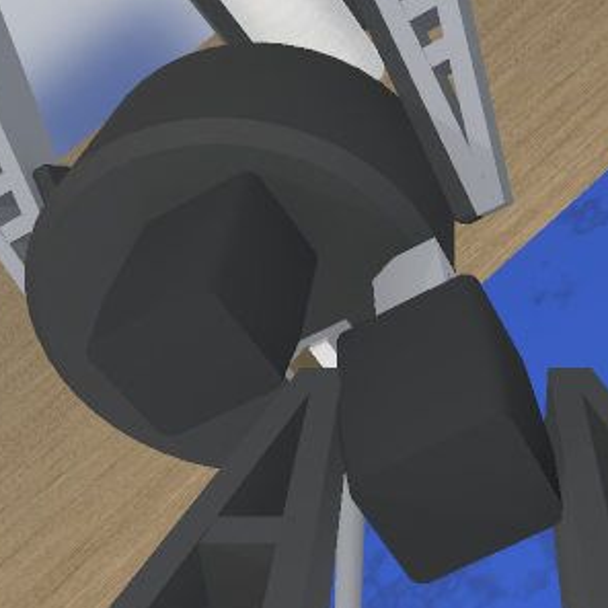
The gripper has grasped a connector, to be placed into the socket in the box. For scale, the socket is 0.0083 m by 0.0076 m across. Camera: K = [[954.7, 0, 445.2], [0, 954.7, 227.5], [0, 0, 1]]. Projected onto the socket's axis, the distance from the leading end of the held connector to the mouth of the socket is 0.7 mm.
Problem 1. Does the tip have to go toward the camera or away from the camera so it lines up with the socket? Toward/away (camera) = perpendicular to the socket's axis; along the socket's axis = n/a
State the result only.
Away
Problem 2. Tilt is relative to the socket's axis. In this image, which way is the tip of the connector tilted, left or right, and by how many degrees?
Left, 6 degrees
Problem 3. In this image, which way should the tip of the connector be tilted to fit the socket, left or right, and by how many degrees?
Right, 6 degrees
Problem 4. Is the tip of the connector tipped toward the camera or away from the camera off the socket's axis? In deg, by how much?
Away, 5 deg
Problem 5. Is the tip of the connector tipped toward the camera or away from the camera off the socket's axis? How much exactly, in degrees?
Away, 5 deg
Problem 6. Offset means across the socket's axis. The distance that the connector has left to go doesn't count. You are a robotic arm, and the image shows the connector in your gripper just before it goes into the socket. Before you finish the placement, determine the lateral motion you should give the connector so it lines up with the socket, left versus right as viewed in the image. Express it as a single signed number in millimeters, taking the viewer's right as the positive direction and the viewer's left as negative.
-7.6 mm
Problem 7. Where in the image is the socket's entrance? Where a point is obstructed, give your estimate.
[334, 371]
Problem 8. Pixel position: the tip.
[419, 284]
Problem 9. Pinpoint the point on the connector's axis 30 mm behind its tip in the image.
[457, 493]
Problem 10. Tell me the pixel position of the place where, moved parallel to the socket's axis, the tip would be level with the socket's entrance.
[419, 280]
